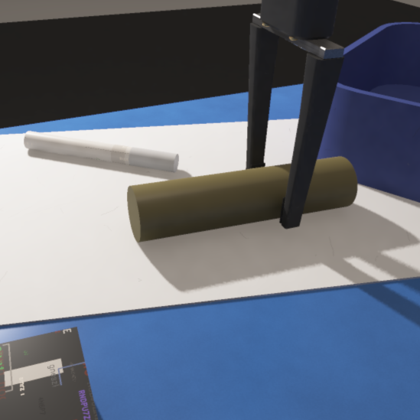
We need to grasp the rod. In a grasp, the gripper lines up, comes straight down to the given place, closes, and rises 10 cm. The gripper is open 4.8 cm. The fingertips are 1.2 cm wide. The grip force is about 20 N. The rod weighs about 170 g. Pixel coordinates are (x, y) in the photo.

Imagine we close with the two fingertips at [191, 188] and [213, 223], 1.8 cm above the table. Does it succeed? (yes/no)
yes
